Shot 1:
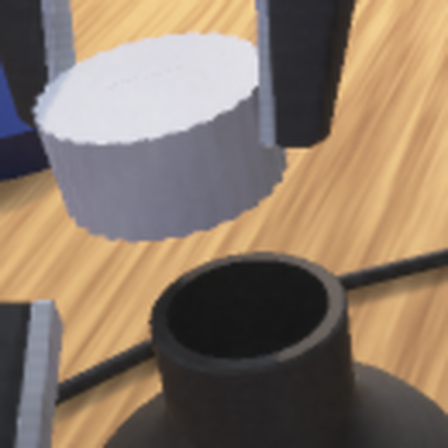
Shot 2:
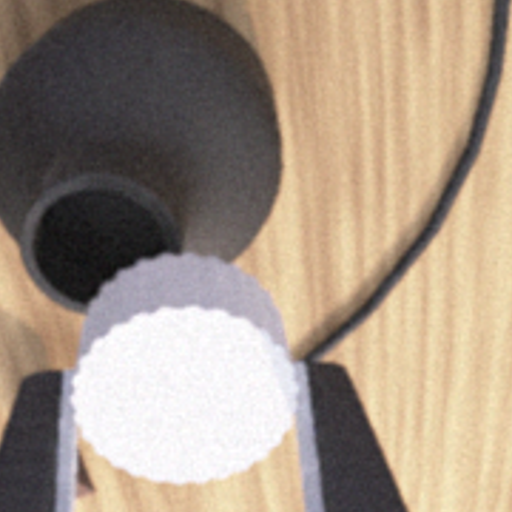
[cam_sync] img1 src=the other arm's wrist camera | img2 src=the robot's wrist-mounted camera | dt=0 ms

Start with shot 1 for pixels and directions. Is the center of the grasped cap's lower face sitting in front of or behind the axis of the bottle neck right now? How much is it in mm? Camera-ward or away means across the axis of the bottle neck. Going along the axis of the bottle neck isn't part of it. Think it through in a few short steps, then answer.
Shot 1: leading end at (177, 179), bottle neck at (247, 306)
Shot 2: leading end at (183, 343), bottle neck at (98, 251)
Let g be the gap along the axis, d the offset away from shot 1's camera, and s the offset to the right in shot 1
s ≈ -7.6 mm
In shot 1 it looks 22.4 mm out along the axis: 0.8 g + 0.6 d + 0.01 s = 22.4
In shot 2 it looks 19.6 mm across the axis (right is positive): 0.82 d - 0.57 s = 19.6
Solving: g = 14.1 mm, d = 18.6 mm
So: 18.6 mm behind

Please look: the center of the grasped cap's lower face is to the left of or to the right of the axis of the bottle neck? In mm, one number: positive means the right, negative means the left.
-7.6

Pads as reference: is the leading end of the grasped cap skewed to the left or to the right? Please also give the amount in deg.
0°

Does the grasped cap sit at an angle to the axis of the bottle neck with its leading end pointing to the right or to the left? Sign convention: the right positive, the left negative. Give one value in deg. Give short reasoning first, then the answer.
Leading end at (177, 179)
10 mm back along its center line: (162, 124)
If it were straight, that would be at (167, 124)
The difference has a component of 4.9 px to the left
At about 6.38 px/mm, that's 4.9 / 6.38 = 0.8 mm
Its back end leans asin(0.8 / 10) = 5° that way, so its leading end points to the right
So: 5

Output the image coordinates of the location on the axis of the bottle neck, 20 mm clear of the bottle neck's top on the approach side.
(230, 200)

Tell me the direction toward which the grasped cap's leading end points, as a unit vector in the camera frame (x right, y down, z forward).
[0.15, 0.78, 0.61]

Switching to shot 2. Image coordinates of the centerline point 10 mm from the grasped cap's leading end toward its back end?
(184, 377)

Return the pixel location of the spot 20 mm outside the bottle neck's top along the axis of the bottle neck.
(79, 308)

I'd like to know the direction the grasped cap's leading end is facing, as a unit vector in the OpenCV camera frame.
[-0.04, -0.63, 0.77]

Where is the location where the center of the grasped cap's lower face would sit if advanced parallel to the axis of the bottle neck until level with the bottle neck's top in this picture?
(187, 301)

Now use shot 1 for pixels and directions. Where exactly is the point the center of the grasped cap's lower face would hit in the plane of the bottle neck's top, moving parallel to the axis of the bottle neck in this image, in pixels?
(190, 250)

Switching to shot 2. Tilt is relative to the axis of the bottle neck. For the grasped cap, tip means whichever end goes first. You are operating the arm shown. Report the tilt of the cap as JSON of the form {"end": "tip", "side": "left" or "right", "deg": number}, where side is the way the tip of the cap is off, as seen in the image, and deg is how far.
{"end": "tip", "side": "left", "deg": 4}

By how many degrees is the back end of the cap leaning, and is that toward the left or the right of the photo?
4°, toward the right.

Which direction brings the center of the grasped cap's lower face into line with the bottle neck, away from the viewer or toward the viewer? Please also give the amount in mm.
7.0 mm toward
